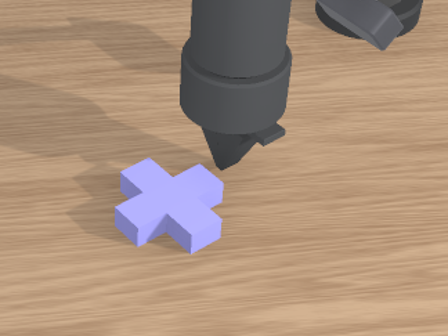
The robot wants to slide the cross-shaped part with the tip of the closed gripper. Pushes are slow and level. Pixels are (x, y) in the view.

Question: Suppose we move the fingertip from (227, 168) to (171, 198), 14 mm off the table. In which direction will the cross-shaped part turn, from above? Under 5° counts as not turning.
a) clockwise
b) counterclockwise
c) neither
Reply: c
